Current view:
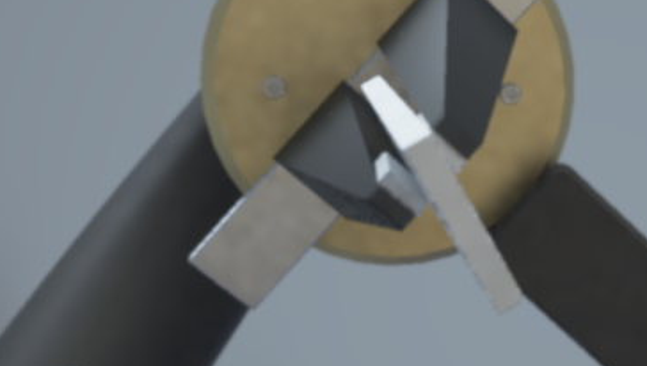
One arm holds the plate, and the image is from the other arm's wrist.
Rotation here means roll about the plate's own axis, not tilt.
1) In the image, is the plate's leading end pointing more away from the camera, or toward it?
toward
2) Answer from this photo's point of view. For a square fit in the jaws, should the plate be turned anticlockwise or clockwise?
anticlockwise
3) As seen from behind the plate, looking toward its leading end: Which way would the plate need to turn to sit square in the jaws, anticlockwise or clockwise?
clockwise
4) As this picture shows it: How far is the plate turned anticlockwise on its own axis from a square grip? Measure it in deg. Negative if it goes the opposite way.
-18.8
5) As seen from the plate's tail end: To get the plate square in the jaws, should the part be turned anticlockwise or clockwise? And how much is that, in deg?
18.8° clockwise
